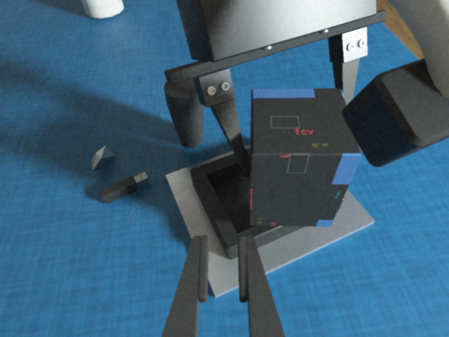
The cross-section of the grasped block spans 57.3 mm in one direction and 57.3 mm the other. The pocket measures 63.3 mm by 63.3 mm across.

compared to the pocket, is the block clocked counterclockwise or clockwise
clockwise
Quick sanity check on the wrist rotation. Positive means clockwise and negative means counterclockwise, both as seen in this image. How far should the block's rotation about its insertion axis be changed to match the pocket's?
-27°
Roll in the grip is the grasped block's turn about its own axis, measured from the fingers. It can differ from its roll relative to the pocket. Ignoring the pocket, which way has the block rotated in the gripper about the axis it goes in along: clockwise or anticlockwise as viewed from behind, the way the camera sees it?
clockwise
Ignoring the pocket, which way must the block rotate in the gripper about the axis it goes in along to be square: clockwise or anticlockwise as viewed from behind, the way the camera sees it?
anticlockwise
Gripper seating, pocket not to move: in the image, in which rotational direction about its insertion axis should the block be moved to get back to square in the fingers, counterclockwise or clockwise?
Counterclockwise
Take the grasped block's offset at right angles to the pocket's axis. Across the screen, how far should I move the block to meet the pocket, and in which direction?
26 mm to the left
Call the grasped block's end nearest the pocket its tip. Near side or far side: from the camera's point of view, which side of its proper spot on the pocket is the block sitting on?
Near side
